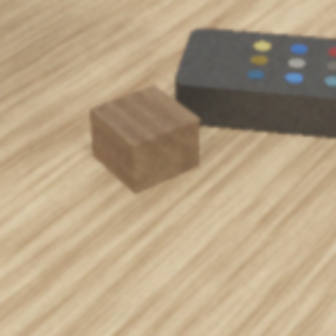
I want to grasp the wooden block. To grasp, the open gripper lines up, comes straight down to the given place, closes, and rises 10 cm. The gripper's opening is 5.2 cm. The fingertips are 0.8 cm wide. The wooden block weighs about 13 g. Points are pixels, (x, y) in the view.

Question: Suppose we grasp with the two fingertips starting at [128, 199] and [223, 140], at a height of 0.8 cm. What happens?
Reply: A finger catches its edge, and pushes it aside.
